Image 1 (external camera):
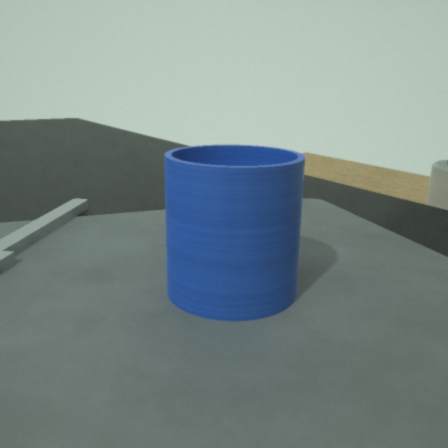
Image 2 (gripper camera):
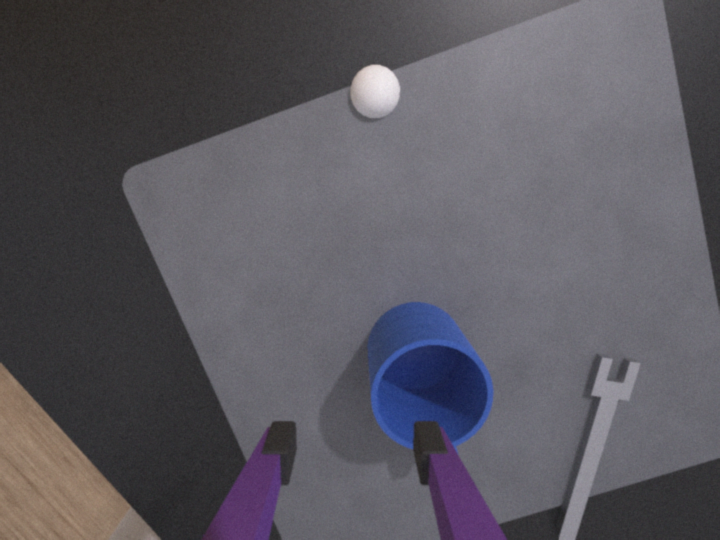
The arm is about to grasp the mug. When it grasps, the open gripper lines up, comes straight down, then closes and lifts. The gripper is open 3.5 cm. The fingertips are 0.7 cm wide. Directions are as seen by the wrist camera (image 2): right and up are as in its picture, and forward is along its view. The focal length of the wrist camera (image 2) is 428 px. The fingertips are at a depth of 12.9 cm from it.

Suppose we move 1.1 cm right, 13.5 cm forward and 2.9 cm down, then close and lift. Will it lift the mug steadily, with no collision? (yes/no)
yes
